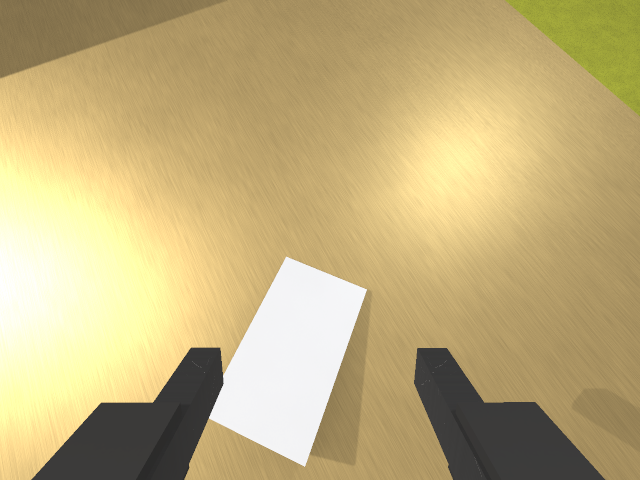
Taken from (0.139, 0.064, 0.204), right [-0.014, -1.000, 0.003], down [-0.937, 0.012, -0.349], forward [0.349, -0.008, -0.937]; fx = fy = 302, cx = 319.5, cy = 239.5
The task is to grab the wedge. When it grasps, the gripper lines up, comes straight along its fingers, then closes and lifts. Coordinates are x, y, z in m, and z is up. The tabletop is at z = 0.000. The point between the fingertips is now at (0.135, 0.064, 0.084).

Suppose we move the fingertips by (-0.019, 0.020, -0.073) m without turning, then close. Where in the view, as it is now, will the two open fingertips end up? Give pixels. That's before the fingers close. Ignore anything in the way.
(223, 394) and (345, 394)

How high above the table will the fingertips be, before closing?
0.011 m

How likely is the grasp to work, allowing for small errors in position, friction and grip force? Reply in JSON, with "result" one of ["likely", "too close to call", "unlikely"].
{"result": "unlikely"}

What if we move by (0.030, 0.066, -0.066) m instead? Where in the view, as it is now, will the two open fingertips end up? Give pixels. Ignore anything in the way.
(151, 307) and (267, 307)

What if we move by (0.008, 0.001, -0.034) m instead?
(245, 342) and (390, 342)

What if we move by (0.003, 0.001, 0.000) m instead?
(221, 353) and (410, 353)
